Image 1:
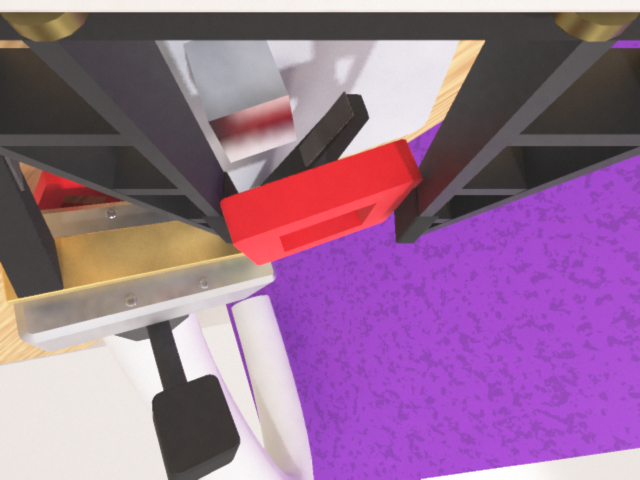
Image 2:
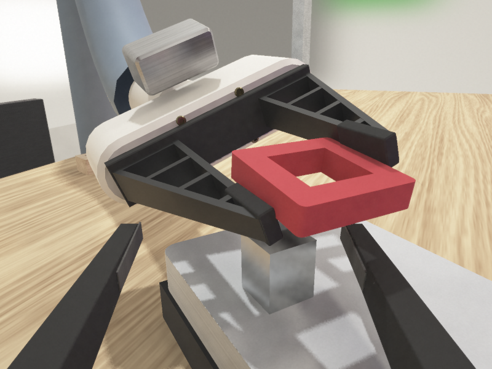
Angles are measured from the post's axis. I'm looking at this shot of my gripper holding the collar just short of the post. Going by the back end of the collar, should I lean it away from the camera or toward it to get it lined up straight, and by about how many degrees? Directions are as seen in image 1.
Toward the camera, 7.2°
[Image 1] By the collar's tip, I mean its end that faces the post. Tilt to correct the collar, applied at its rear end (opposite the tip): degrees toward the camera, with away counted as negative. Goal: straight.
7.2°
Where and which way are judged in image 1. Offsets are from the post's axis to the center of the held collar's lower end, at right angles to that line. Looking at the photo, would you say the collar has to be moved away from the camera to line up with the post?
No
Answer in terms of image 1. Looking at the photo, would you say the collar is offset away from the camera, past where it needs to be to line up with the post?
Yes
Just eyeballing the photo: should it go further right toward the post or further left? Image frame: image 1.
It should go further left.
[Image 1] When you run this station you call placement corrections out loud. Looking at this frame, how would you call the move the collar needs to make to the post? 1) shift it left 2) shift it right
1
